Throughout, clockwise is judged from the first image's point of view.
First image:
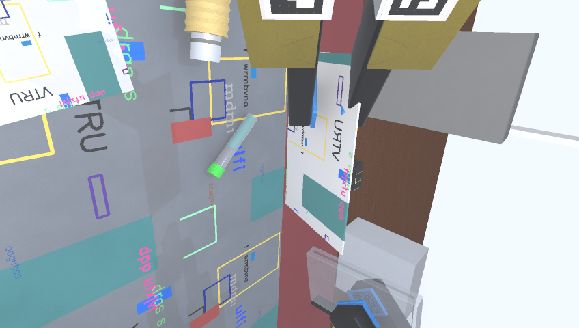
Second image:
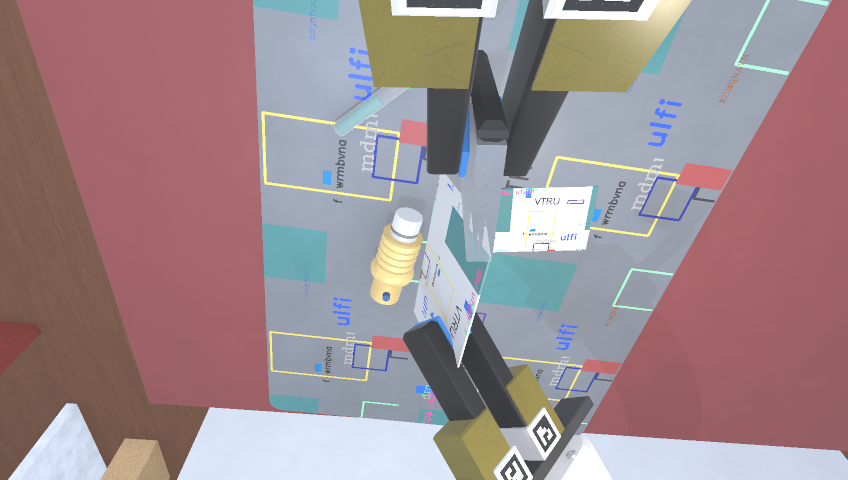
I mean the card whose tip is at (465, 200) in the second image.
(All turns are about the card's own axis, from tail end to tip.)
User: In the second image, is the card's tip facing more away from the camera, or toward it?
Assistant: Toward
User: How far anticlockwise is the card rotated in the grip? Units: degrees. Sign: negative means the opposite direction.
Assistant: 30
